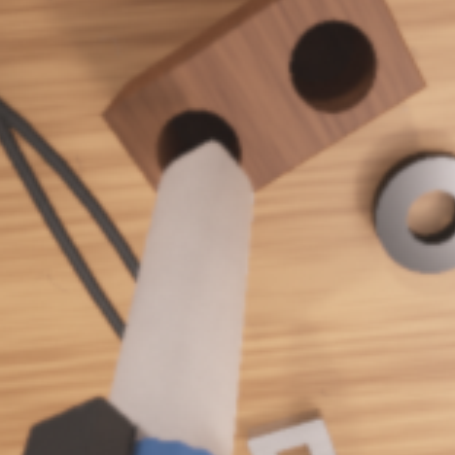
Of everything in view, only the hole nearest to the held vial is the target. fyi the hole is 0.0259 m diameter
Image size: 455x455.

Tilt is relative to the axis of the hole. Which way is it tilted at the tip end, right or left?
right

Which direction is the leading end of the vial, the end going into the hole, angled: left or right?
right

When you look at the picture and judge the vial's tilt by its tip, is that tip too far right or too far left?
The tip is too far right.

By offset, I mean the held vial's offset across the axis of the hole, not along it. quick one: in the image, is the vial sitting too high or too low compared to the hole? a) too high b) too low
a

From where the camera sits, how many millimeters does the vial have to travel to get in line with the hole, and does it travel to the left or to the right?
5 mm, to the left

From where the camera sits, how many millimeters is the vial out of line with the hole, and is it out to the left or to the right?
5 mm, to the right

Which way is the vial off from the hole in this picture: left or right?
right

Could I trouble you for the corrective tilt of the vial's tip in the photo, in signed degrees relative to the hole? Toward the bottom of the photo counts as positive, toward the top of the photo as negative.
+16.6°

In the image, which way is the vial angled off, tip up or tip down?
Tip up

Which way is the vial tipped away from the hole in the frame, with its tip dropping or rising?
rising
